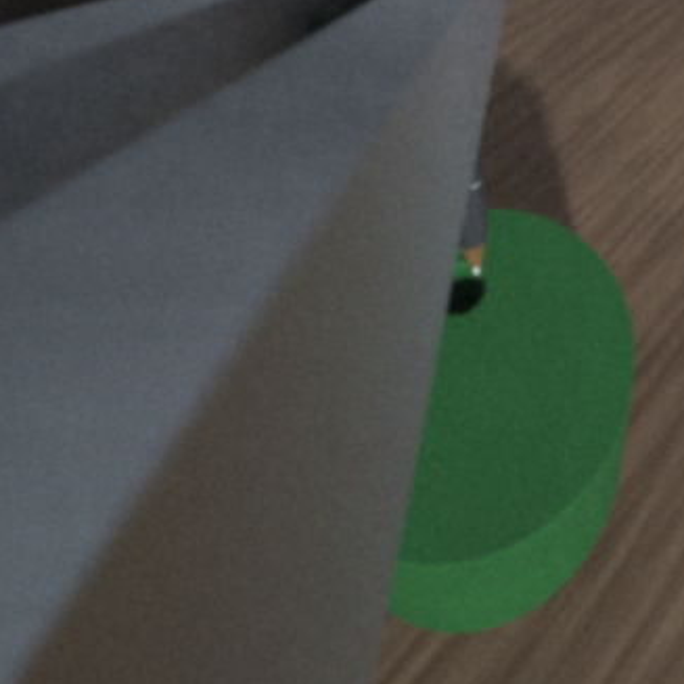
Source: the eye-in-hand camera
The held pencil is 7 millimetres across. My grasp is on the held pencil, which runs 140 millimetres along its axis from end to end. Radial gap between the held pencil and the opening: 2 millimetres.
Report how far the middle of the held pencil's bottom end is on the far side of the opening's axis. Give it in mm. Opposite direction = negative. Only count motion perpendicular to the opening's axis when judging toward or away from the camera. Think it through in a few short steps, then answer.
Bottom at (476, 273), opening at (459, 288)
Gap along the axis ≈ 1.5 mm
Pushed straight in, it lands at (477, 277)
Its miss has a component of 6.7 px away from the camera
Scale that way ≈ 4.28 px/mm
Offset = 6.7 / 4.28 = 1.6 mm
Final answer: +1.6
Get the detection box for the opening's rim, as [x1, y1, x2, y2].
[433, 264, 485, 313]
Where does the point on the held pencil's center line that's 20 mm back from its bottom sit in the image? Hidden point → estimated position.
(470, 221)
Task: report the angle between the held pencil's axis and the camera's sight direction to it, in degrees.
30°
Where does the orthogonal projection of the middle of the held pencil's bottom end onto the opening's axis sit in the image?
(459, 285)
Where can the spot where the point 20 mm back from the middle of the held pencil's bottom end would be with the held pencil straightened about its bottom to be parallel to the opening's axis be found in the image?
(470, 221)
